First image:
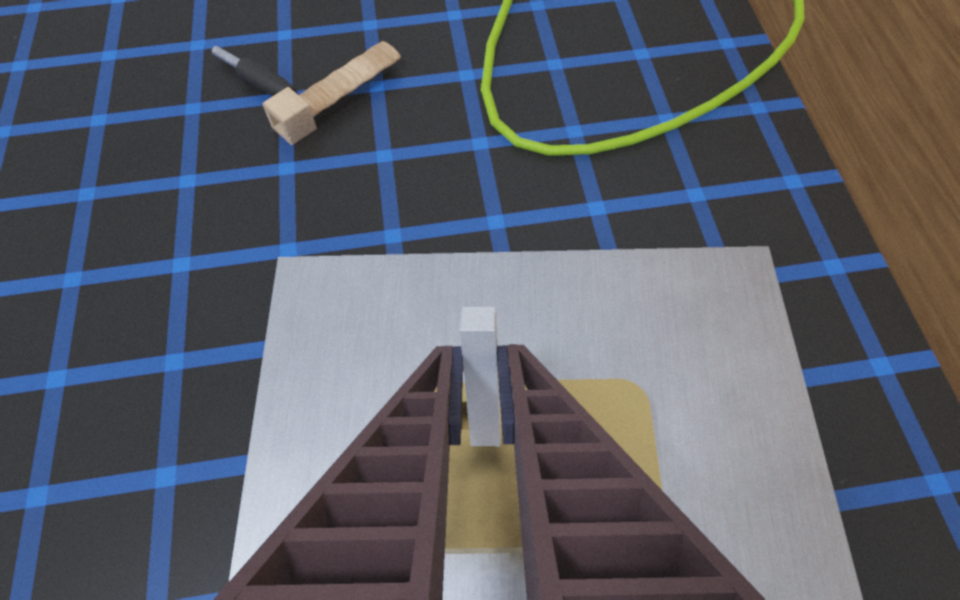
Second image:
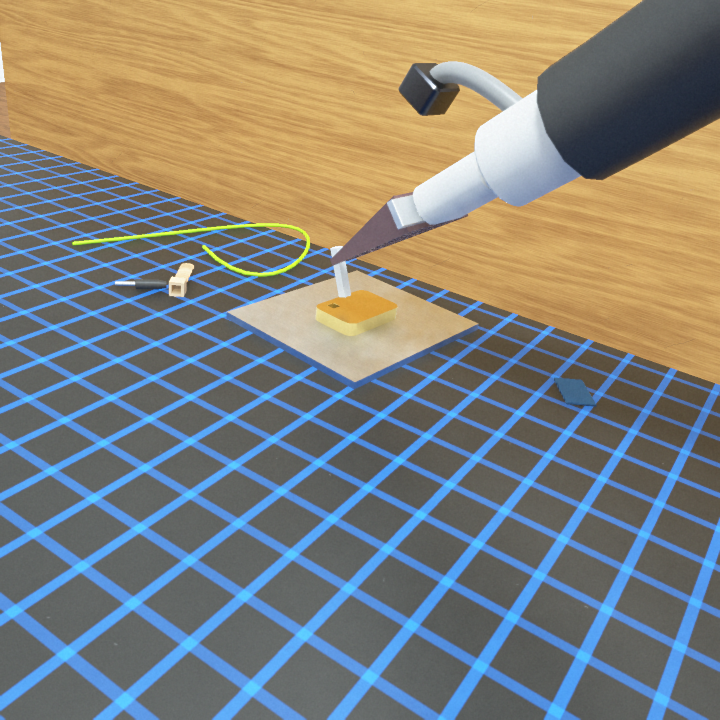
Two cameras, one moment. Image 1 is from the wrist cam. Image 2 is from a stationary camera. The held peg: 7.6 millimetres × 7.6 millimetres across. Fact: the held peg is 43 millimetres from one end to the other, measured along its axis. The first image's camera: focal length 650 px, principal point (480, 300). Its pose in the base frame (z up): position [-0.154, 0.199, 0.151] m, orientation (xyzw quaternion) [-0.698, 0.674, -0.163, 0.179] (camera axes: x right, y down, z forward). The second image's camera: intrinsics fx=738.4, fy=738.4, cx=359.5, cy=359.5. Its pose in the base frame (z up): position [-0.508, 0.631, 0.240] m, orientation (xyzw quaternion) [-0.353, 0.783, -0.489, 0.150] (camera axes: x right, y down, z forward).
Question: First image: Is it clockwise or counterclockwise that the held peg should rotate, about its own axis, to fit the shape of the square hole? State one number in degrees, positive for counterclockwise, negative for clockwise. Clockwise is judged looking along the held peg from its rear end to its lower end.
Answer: 3
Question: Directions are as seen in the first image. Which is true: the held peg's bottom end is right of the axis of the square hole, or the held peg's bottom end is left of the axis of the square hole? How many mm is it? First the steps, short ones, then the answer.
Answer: Lower end at (486, 434), square hole at (475, 414)
Gap along the axis ≈ 11.7 mm
Pushed straight in, it lands at (486, 446)
Its miss has a component of 9.6 px right
Scale that way ≈ 3.52 px/mm
Offset = 9.6 / 3.52 = 2.7 mm
=> right, 2.7 mm
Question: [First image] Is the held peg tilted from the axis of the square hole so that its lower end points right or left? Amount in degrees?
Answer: right, 1°
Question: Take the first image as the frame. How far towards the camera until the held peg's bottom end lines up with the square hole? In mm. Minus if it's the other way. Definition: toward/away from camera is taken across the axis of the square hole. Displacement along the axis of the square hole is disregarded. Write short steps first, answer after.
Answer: The first image: lower end at (486, 434), square hole at (475, 414)
The second image: lower end at (345, 296), square hole at (333, 305)
Let g be the gap along the axis, d the offset away from the first image's camera, and s the offset to the right in the first image
s ≈ 2.7 mm
In the first image it looks -5.4 mm out along the axis: 0.31 g + 0.95 d - 0.02 s = -5.4
In the second image it looks 9.0 mm out along the axis: 0.91 g + 0.26 d + 0.32 s = 9.0
Solving: g = 11.6 mm, d = -9.4 mm
=> -9.4
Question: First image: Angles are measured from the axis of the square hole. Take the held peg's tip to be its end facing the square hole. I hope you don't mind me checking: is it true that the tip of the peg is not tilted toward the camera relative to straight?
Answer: No
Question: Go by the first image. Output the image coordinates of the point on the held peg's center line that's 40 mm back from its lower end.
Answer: (478, 327)
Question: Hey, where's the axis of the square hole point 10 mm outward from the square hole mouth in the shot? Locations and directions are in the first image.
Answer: (474, 403)
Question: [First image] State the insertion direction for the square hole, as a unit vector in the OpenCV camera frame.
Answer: [0.01, 0.47, 0.88]
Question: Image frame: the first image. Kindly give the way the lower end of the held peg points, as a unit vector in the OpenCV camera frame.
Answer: [0.05, 0.74, 0.67]
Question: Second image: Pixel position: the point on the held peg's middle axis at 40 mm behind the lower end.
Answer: (337, 250)
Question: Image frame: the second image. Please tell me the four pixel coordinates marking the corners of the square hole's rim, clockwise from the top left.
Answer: (327, 305), (333, 302), (340, 306), (333, 308)
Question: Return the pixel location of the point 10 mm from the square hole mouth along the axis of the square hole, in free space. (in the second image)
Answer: (334, 295)
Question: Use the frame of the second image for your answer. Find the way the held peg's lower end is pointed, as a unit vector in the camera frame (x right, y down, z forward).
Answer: [0.16, 0.94, 0.29]
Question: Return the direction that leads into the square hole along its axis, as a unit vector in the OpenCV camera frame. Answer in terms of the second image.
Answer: [-0.11, 0.87, 0.48]
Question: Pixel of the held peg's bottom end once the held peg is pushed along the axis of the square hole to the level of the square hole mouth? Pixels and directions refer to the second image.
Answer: (343, 308)
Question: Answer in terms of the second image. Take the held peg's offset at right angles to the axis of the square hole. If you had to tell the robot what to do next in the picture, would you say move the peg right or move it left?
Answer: I'd say move it left.
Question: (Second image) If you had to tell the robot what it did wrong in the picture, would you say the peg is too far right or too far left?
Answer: I'd say it's too far right.
